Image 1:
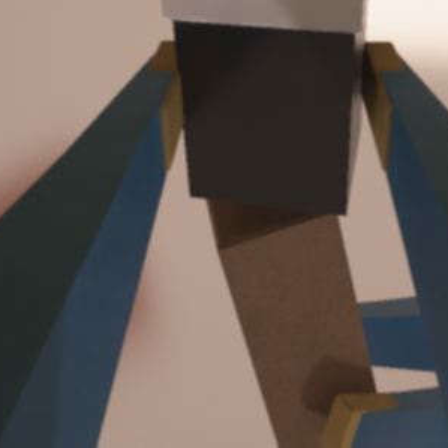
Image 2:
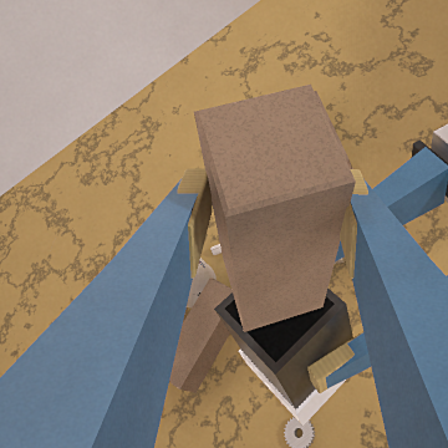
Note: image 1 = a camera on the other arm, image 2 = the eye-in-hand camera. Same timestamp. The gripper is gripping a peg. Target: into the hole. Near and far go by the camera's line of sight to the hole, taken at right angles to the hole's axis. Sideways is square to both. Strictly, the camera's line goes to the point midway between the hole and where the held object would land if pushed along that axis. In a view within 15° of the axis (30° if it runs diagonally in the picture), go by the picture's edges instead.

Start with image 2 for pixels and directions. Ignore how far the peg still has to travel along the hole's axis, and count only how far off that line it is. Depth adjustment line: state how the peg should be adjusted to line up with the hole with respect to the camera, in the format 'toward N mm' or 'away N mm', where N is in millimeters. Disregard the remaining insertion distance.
toward 5.4 mm
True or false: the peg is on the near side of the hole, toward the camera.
False
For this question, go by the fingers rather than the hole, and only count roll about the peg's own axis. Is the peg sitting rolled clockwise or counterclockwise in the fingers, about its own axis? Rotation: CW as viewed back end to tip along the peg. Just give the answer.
Counterclockwise
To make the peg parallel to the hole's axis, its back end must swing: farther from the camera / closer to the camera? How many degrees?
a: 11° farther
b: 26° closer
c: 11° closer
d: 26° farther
a
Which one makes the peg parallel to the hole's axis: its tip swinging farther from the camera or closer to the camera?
Closer
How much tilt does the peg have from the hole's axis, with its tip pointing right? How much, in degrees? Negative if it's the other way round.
-8
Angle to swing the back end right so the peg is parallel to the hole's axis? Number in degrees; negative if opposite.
-8
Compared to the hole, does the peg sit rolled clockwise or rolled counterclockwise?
Clockwise
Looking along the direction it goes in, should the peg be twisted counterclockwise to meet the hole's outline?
Yes.
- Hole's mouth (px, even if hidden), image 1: [282, 159]
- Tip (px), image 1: [264, 196]
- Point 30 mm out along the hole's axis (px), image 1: [283, 241]
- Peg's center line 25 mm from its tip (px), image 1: [283, 266]
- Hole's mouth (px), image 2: [278, 306]
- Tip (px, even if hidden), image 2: [271, 282]
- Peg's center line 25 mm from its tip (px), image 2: [271, 259]
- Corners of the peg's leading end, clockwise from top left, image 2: [226, 260], [294, 240], [318, 306], [246, 329]
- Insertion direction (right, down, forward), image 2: [0.18, 0.61, 0.77]
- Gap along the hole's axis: 11.0 mm
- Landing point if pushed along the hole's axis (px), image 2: [276, 294]
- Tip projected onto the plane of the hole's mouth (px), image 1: [263, 164]
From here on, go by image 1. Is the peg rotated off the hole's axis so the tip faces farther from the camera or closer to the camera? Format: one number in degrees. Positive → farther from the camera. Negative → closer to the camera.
+7
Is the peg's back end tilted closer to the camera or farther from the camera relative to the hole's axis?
Closer
